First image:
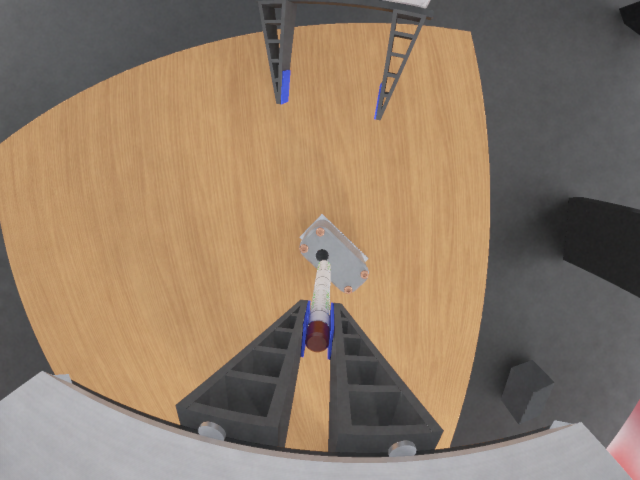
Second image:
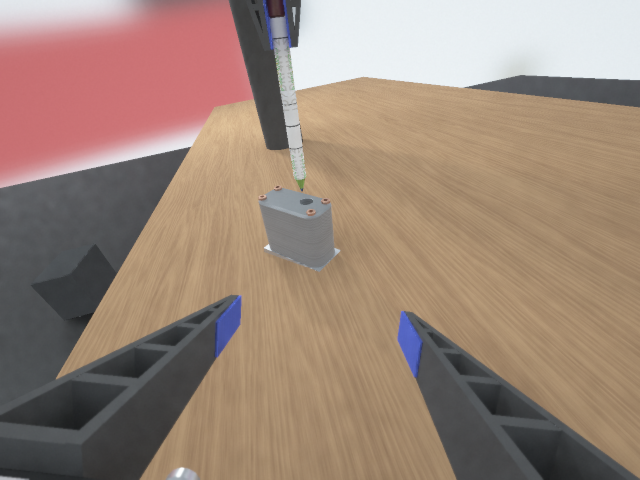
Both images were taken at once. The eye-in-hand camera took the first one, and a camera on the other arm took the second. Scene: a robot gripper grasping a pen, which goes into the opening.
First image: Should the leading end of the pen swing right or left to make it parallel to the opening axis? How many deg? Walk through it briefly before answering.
Leading end at (324, 262)
50 mm back along its center line: (322, 284)
If it were straight, that would be at (322, 284)
The difference has a component of 0.0 px left
At about 1.69 px/mm, that's 0.0 / 1.69 = 0.0 mm
Its rear end leans asin(0.0 / 50) = 0° that way
Answer: 0 degrees
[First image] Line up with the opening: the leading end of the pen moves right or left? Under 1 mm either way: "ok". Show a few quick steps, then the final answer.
Leading end at (324, 262), opening at (322, 255)
Gap along the axis ≈ 7.1 mm
Pushed straight in, it lands at (324, 259)
Its miss has a component of 2.7 px right
Scale that way ≈ 1.28 px/mm
Offset = 2.7 / 1.28 = 2.1 mm
Answer: Left
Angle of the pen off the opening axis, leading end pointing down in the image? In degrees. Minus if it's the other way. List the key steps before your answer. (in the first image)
Leading end at (324, 262)
50 mm back along its center line: (322, 284)
If it were straight, that would be at (322, 284)
The difference has a component of 0.0 px up in the image
At about 1.58 px/mm, that's 0.0 / 1.58 = 0.0 mm
Its rear end leans asin(0.0 / 50) = 0° that way
Answer: 0
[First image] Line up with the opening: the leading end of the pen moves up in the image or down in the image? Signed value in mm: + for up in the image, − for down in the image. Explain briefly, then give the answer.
Leading end at (324, 262), opening at (322, 255)
Gap along the axis ≈ 7.1 mm
Pushed straight in, it lands at (324, 259)
Its miss has a component of 4.1 px down in the image
Scale that way ≈ 1.23 px/mm
Offset = 4.1 / 1.23 = 3.3 mm
Answer: 3.3
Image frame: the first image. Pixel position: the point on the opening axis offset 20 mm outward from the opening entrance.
(321, 262)
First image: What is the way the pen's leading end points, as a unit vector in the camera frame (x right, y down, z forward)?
[0.04, -0.19, 0.98]
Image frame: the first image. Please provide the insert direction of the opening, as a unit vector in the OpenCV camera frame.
[0.04, -0.19, 0.98]
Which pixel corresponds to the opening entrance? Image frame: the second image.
(306, 201)
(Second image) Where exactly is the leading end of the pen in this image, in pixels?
(302, 191)
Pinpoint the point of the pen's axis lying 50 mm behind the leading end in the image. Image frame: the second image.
(292, 122)
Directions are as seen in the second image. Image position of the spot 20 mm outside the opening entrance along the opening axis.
(303, 176)
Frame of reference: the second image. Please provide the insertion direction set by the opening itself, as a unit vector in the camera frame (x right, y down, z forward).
[0.09, 0.80, 0.59]
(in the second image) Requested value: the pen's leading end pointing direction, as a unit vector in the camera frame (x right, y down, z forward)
[0.09, 0.80, 0.59]
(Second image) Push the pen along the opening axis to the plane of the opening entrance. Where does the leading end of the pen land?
(303, 199)
